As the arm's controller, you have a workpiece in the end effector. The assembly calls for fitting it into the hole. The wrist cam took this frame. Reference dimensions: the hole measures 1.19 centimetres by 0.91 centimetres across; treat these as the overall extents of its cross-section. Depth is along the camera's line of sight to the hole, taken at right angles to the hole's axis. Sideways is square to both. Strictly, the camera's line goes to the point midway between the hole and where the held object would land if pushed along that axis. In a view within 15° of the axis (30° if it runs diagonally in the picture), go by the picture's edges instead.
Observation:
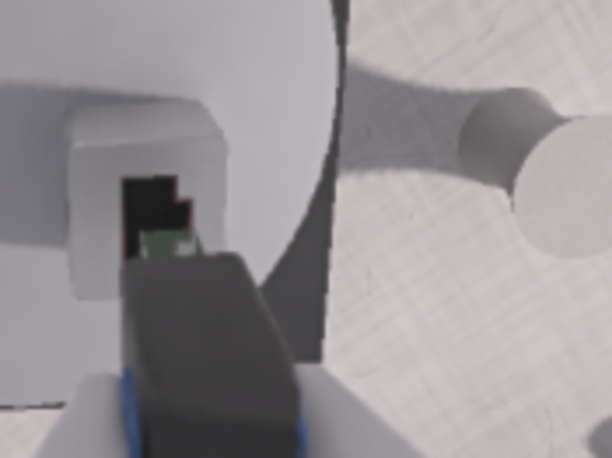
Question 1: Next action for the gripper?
It's lined up and straight, so slide it straight in.

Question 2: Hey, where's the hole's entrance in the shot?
(149, 222)

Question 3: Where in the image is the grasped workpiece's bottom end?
(167, 275)

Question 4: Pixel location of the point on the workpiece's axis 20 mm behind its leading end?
(186, 336)

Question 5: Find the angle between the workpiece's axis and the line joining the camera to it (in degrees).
20.2

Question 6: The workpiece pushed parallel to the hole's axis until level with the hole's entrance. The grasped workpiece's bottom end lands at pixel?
(149, 222)

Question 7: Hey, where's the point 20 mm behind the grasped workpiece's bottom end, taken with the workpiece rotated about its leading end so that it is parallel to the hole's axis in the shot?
(188, 335)

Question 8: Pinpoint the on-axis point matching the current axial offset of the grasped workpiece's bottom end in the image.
(167, 275)
